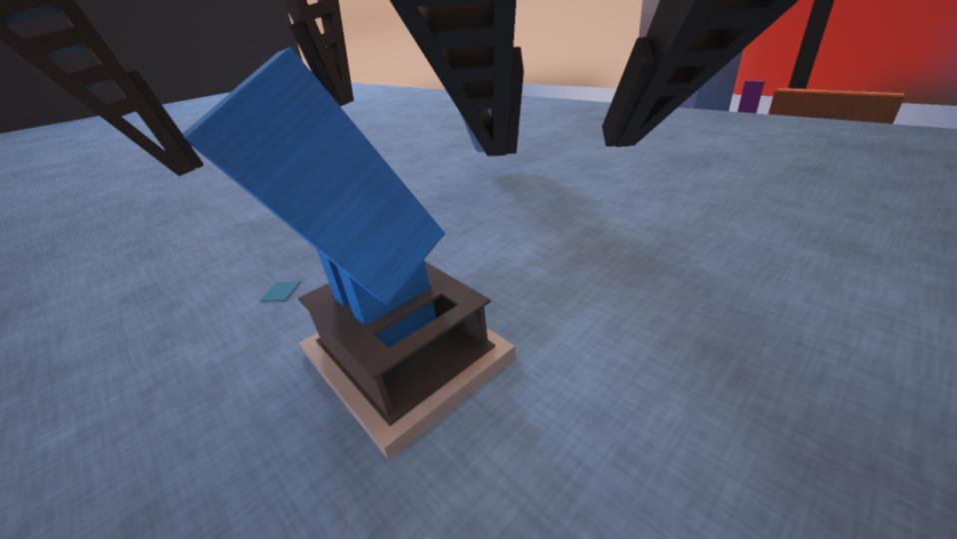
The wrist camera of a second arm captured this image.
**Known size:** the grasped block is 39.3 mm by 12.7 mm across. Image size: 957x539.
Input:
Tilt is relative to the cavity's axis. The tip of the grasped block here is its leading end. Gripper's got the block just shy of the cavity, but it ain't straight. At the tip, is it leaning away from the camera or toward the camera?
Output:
Away
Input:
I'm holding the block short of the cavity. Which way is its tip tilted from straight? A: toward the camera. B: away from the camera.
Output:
B
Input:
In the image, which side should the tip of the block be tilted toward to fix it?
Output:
Left
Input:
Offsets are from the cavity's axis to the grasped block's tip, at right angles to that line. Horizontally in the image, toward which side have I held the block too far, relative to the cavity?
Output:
The right.
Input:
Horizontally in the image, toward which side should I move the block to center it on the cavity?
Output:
The left.
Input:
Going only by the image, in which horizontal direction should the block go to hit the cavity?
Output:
Leftward
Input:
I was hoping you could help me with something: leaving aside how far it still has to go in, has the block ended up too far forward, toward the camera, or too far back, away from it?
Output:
forward
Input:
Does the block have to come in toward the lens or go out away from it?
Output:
out
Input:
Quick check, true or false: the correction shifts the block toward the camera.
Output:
False
